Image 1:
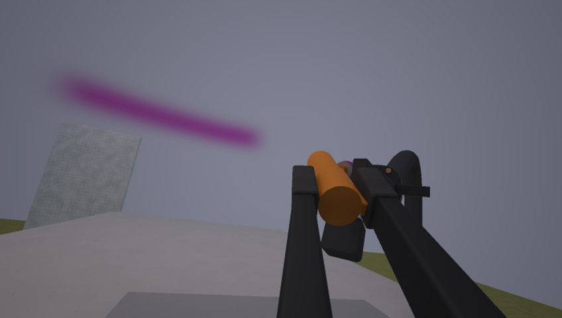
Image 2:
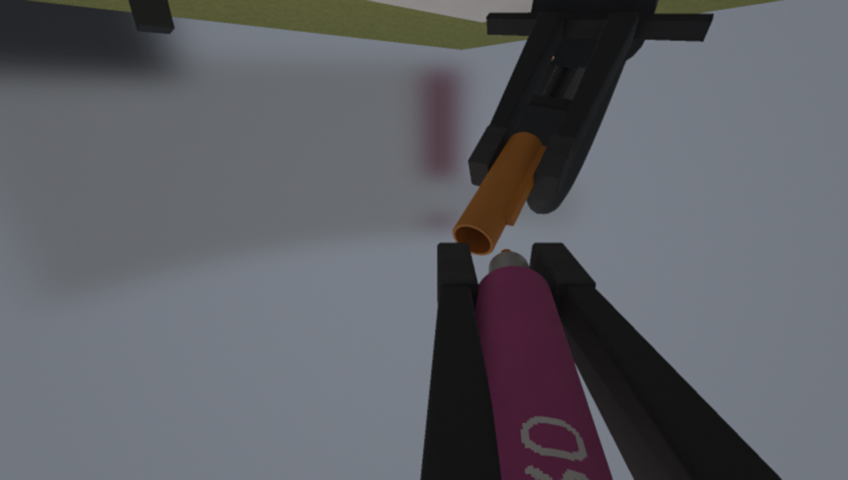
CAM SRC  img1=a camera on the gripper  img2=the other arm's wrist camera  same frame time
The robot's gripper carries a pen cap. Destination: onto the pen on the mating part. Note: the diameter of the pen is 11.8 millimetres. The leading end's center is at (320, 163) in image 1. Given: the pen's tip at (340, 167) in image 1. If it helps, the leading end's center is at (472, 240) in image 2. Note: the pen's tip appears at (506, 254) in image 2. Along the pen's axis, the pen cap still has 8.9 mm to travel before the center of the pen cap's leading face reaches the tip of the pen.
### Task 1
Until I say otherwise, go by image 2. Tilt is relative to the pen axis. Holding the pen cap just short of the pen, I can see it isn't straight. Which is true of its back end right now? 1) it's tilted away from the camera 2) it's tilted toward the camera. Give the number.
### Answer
2
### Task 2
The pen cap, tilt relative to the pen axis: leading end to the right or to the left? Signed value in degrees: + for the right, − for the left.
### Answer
-23
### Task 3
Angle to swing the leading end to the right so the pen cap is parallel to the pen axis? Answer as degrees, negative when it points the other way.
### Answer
23
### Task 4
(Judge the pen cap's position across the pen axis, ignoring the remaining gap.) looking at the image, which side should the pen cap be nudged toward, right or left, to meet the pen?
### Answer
right
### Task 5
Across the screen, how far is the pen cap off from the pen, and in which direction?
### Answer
10 mm to the left
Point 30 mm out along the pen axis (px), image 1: (331, 156)
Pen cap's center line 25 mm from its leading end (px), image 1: (327, 178)
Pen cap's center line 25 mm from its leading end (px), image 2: (500, 191)
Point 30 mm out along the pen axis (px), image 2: (501, 218)
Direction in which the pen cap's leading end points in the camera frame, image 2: [-0.47, 0.71, -0.53]
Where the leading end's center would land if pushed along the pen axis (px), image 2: (471, 252)
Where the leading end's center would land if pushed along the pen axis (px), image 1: (323, 166)
